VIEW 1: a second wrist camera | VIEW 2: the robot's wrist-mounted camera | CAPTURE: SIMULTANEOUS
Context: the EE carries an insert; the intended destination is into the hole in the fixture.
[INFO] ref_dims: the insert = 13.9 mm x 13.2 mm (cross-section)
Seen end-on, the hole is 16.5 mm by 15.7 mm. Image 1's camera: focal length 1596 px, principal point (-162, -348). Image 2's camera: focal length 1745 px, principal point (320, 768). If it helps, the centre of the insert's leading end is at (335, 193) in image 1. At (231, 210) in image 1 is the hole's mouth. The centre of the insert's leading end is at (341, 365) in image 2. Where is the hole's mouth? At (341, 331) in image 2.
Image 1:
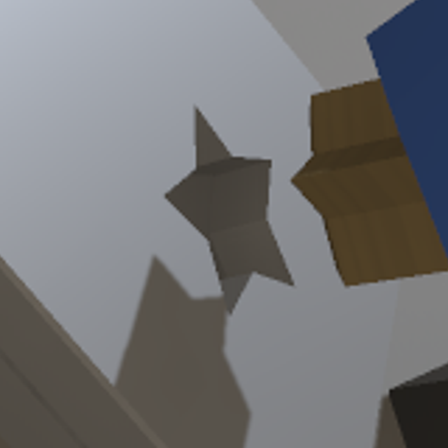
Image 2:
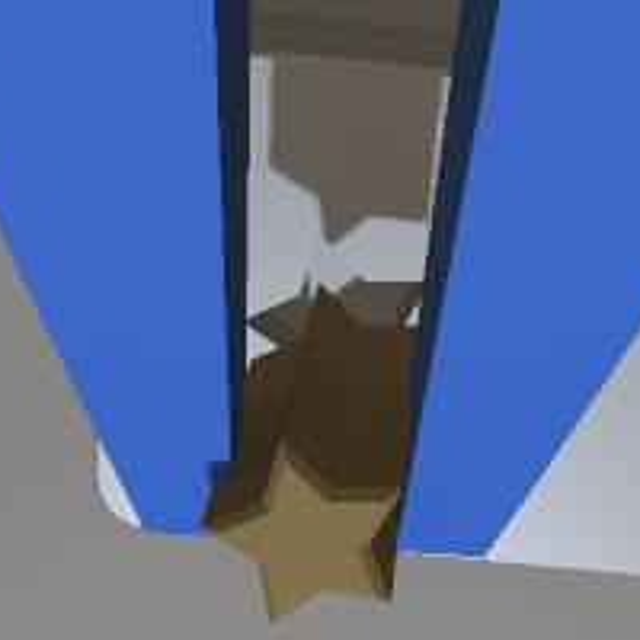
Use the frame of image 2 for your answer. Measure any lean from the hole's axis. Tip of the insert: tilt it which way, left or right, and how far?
3° to the left
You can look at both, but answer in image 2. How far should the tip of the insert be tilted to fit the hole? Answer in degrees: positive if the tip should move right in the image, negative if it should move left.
-3°
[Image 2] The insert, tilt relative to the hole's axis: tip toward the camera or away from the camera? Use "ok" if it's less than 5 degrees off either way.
ok
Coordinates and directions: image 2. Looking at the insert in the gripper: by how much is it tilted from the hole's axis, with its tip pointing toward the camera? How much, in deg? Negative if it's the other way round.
-1
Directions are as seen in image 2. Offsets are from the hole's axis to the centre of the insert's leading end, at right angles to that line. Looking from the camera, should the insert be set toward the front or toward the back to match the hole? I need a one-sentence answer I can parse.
It should be set toward the back.
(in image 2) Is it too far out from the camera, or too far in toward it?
Too far in toward the camera, 1.2 mm.
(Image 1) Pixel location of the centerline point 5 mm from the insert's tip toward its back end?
(395, 181)
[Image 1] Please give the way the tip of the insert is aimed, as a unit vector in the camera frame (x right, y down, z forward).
[-0.69, 0.38, 0.62]
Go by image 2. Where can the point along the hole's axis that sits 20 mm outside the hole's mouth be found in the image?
(336, 433)
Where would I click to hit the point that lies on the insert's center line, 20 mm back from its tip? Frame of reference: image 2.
(321, 473)
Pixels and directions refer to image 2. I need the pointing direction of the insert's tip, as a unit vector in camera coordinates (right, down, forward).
[0.08, -0.57, 0.82]
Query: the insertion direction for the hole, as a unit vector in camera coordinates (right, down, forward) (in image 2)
[0.03, -0.59, 0.81]
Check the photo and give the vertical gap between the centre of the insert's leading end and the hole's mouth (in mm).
10.1
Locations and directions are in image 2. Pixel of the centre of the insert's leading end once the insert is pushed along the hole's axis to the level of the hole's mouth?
(344, 317)
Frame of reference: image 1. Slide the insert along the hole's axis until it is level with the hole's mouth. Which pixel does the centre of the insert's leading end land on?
(227, 221)
